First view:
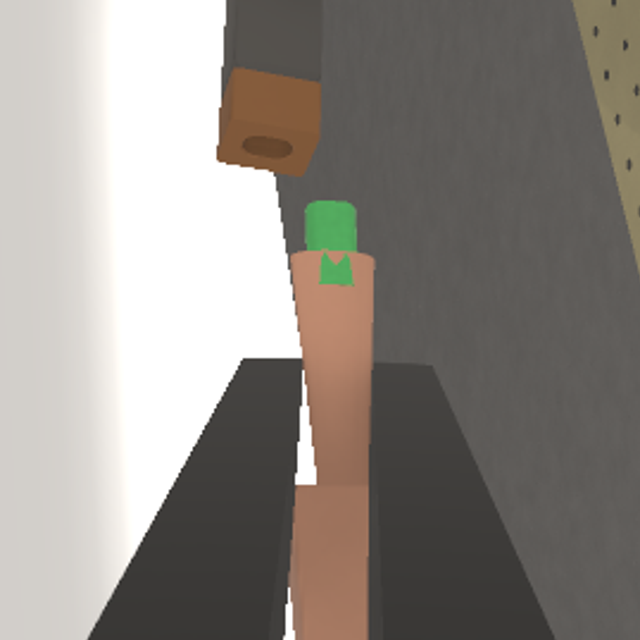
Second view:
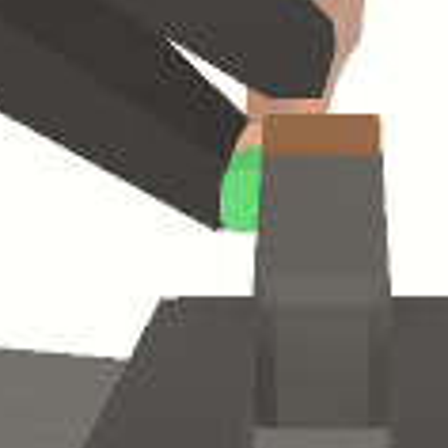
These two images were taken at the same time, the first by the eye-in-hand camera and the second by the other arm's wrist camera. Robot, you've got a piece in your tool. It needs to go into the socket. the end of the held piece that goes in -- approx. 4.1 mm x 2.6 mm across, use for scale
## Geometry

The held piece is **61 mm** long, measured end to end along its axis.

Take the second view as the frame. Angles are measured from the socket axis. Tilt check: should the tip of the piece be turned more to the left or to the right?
right
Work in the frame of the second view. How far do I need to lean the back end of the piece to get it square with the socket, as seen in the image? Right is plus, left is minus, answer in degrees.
-5°
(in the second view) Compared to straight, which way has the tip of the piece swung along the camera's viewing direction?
Toward the camera
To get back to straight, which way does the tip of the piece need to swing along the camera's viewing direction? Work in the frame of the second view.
Away from the camera
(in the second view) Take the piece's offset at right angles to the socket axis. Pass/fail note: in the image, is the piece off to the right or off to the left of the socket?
Off to the left
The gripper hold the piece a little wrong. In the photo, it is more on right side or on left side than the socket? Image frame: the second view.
Left side
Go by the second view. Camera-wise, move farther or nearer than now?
Nearer
